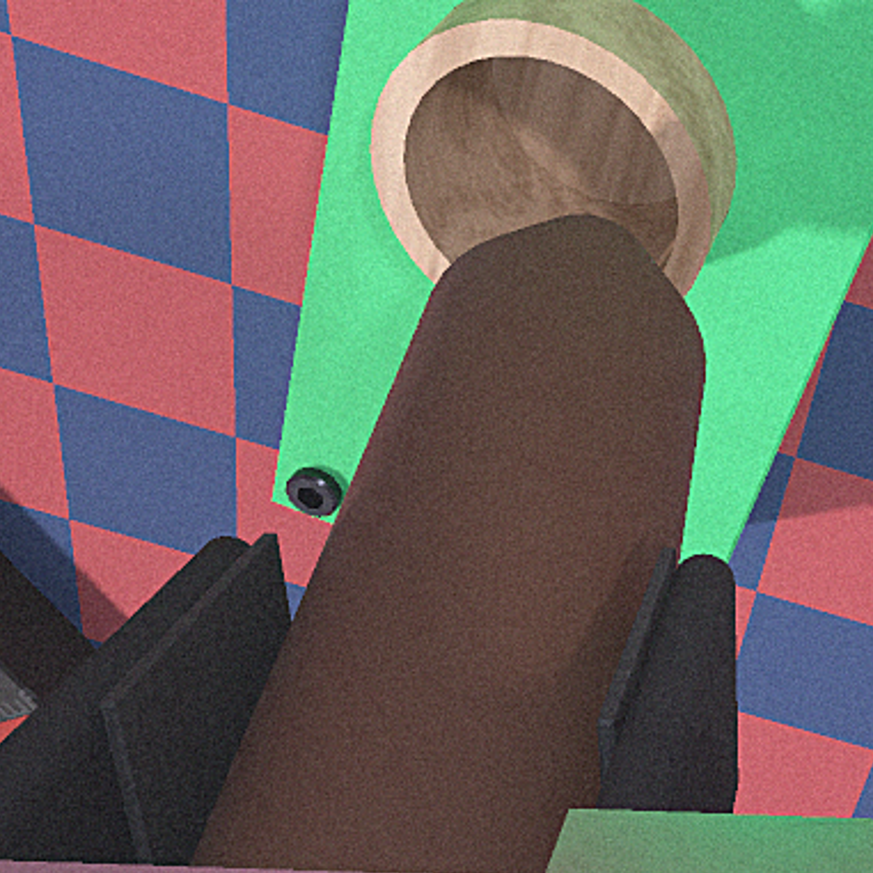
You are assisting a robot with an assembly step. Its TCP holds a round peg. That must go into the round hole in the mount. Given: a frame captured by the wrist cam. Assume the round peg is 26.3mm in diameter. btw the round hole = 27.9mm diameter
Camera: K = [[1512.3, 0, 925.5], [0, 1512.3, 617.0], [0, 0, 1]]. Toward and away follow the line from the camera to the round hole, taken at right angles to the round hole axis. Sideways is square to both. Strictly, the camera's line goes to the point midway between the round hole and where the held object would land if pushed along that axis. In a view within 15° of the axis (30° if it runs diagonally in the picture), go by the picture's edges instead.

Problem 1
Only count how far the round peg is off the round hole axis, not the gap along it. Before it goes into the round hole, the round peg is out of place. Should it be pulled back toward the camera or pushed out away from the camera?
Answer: Pulled back

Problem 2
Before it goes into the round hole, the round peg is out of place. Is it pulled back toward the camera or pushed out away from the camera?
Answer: Pushed out

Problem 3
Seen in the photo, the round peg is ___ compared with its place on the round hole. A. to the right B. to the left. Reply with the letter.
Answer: A

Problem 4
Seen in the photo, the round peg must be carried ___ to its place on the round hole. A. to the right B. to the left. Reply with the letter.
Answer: B

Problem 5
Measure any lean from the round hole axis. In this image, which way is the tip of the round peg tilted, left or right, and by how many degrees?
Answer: Left, 7.1 degrees
